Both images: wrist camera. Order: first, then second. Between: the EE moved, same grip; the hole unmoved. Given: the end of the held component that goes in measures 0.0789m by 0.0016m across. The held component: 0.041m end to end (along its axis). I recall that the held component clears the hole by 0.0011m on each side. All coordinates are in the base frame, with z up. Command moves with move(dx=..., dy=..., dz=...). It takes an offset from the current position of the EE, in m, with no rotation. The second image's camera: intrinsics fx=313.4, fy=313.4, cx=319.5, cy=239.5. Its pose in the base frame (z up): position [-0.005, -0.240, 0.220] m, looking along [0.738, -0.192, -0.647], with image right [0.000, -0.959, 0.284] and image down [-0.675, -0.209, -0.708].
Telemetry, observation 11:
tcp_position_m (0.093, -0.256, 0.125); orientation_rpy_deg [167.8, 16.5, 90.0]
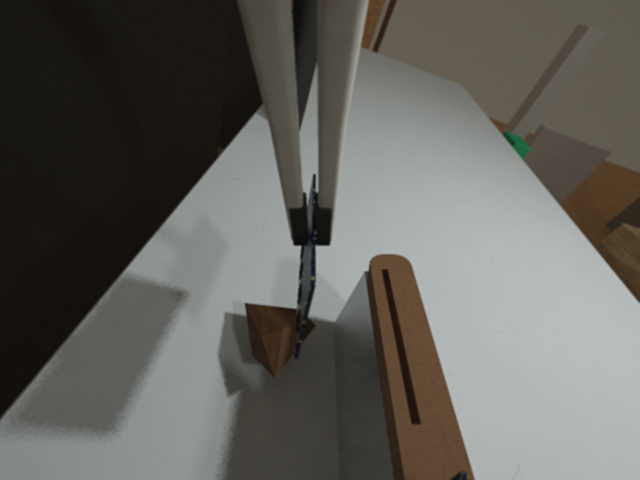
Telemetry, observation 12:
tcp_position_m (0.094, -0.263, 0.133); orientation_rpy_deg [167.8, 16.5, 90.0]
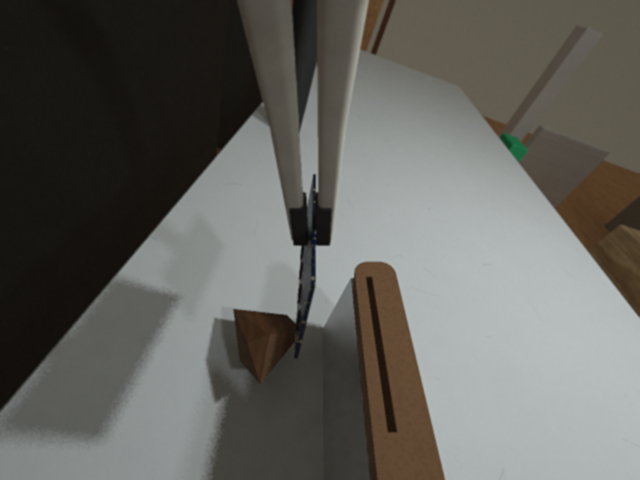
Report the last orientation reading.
[167.8, 16.5, 90.0]

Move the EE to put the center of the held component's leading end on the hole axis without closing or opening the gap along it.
move(dx=-0.017, dy=-0.037, dz=0.011)

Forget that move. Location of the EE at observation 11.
(0.093, -0.256, 0.125)
